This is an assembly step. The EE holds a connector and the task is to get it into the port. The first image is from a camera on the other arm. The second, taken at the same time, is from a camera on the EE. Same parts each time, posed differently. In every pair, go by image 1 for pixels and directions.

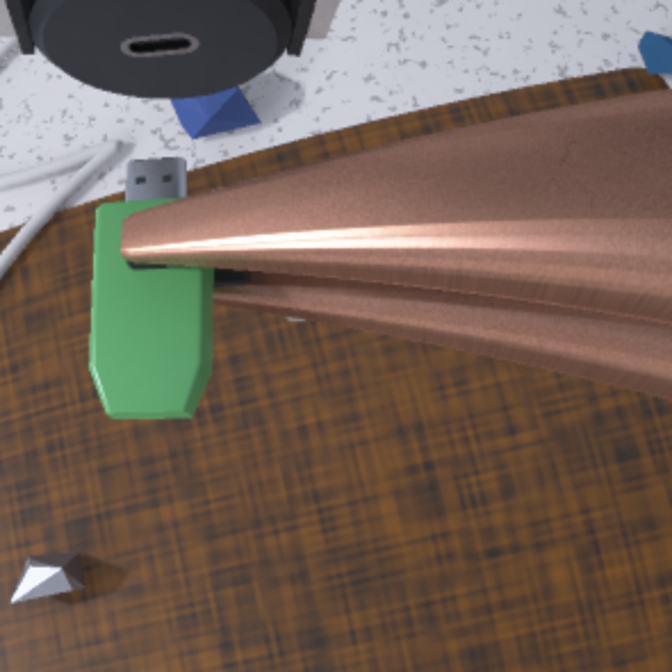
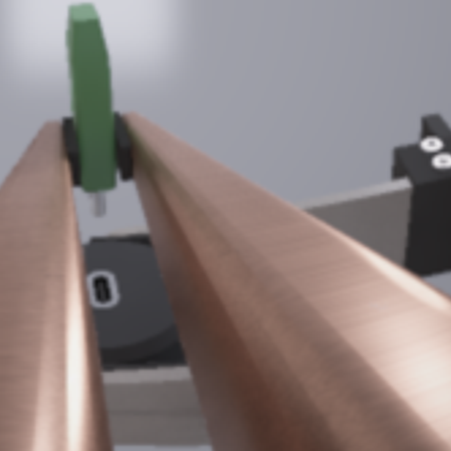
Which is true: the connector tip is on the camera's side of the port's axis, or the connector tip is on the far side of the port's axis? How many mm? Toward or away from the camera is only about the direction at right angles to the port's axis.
0.0 mm
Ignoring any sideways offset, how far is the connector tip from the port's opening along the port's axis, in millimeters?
19.2 mm

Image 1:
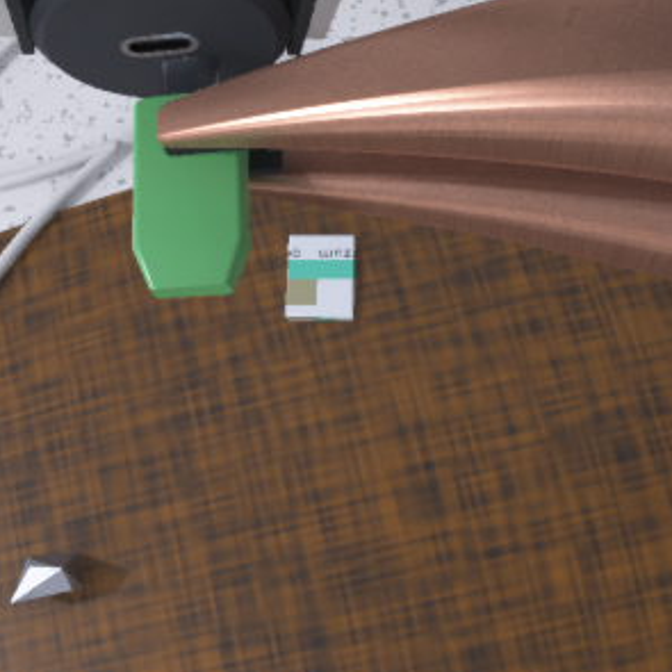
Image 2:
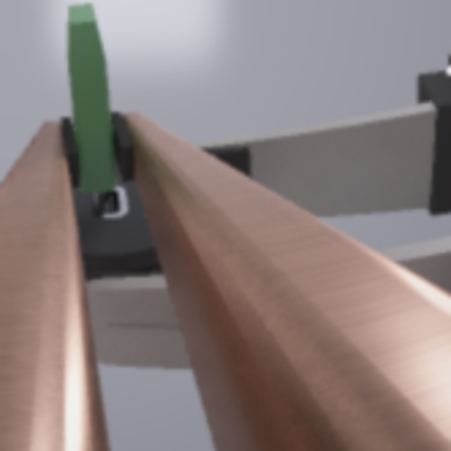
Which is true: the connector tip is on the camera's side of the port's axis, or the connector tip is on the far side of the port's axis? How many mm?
Far side, 1.3 mm
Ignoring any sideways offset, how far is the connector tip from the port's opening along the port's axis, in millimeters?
1.9 mm

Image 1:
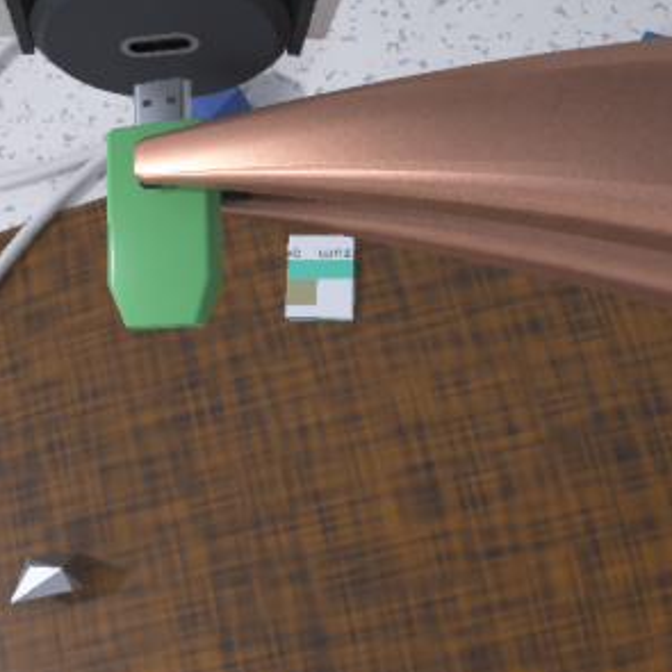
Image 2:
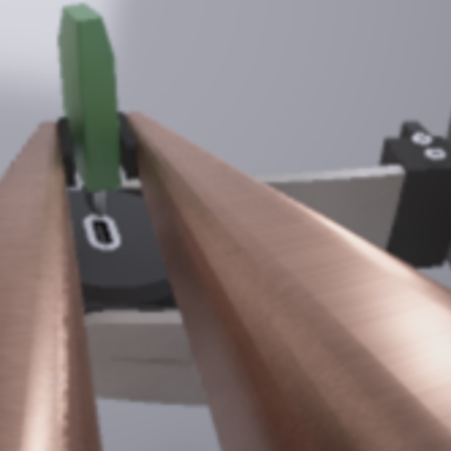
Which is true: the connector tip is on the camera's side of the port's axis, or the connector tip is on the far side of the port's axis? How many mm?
Far side, 1.8 mm
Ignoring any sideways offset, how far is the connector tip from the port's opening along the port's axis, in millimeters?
5.4 mm

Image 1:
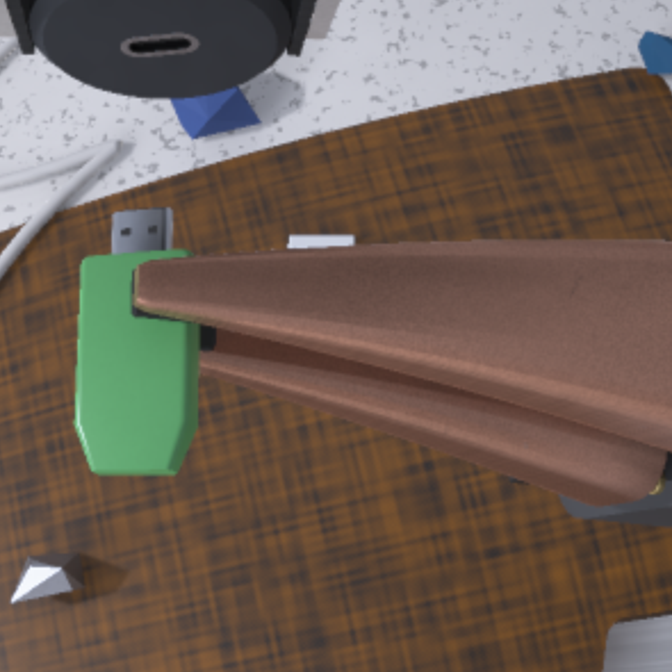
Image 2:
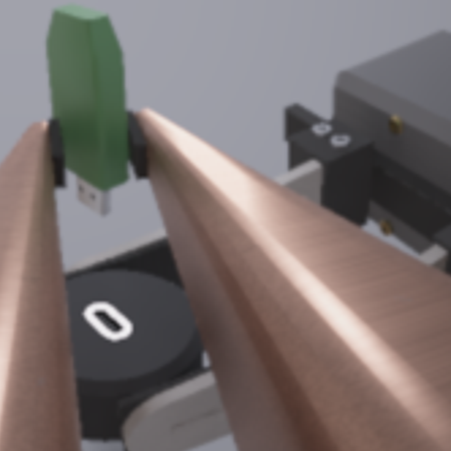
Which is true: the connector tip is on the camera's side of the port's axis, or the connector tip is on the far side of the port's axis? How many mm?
Far side, 1.0 mm
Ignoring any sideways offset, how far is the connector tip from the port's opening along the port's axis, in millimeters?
26.4 mm

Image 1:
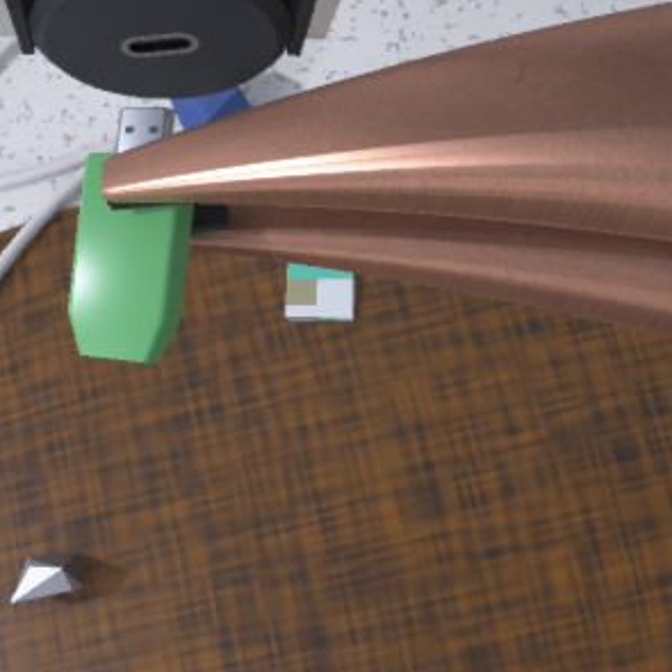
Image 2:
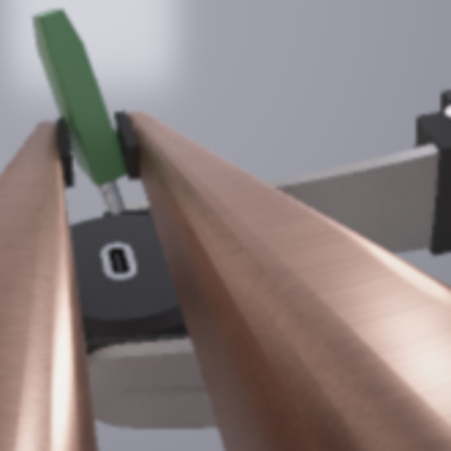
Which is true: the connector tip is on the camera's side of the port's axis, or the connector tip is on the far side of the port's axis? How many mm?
Far side, 0.4 mm
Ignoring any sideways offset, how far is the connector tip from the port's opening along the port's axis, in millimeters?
10.7 mm
